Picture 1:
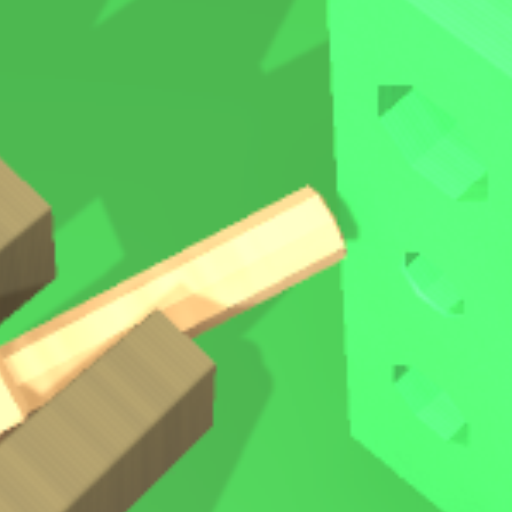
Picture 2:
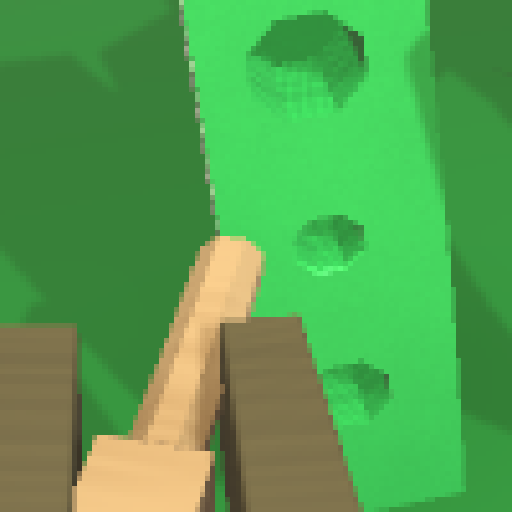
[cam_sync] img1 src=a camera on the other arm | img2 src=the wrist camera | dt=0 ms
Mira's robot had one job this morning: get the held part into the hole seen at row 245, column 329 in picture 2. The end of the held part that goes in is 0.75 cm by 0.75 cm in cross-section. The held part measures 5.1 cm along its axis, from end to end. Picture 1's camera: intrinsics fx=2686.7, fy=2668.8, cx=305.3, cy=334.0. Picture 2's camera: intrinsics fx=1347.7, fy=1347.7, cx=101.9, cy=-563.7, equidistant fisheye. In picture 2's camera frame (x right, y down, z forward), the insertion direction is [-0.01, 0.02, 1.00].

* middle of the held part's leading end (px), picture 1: (329, 220)
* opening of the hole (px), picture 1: (431, 285)
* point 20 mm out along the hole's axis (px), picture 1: (290, 416)
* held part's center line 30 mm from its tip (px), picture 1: (61, 361)
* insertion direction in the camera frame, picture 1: [0.69, -0.64, 0.33]
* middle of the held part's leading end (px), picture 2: (232, 258)
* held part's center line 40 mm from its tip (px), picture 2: (146, 507)
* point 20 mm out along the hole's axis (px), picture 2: (359, 340)
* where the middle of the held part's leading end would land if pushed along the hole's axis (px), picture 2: (230, 247)
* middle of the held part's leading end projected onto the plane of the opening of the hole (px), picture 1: (345, 205)
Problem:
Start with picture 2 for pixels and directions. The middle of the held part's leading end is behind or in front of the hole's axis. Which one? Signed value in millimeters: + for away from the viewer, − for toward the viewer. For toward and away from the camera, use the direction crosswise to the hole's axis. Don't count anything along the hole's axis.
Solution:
-3
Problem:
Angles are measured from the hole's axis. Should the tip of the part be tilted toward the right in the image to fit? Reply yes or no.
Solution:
no
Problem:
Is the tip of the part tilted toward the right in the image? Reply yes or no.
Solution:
yes
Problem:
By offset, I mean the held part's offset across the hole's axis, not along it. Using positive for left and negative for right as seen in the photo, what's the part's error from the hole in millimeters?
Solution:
+11 mm
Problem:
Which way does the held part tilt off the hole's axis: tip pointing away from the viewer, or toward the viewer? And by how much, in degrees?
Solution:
toward, 4°
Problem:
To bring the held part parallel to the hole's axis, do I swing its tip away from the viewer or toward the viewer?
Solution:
away
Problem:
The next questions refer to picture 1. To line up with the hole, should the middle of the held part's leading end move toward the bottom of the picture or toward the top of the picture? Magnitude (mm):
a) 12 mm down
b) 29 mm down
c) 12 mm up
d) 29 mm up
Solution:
a
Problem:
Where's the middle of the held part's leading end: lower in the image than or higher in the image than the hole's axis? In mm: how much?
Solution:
higher, 12 mm
